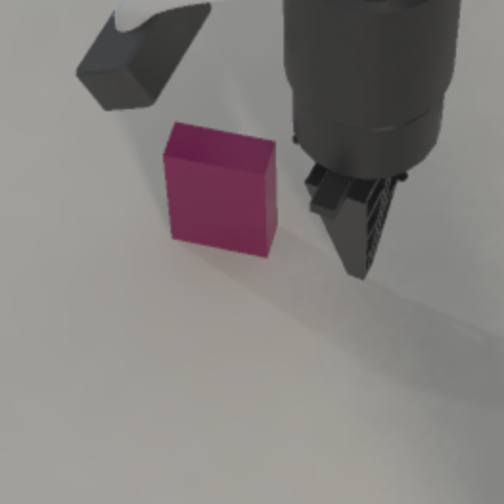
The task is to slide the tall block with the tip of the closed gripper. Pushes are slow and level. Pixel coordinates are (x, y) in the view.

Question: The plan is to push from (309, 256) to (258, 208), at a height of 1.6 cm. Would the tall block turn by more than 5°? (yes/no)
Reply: yes
